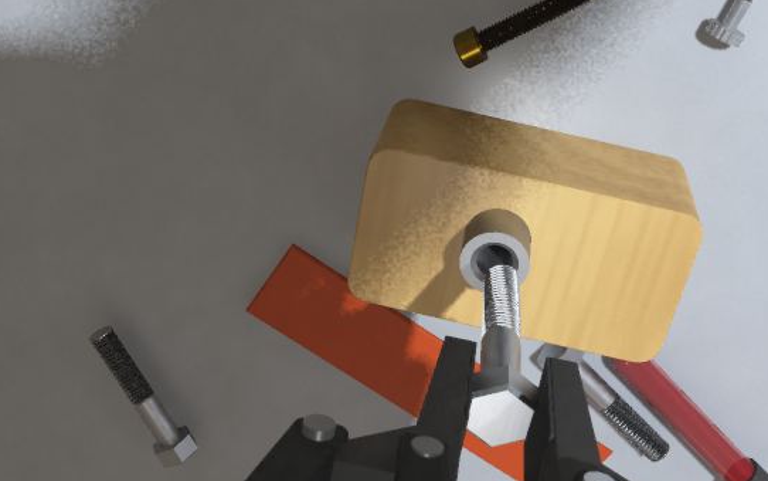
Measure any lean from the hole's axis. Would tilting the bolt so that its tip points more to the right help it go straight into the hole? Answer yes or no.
yes
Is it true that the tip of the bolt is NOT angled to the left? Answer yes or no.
no
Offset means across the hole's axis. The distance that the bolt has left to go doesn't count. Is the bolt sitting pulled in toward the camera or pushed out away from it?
Pulled in toward the camera, 4.0 mm.
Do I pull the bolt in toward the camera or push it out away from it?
Push it out away from the camera, 4.0 mm.
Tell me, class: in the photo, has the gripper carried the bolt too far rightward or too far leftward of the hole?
It has carried it too far rightward.
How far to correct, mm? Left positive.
2.1 mm
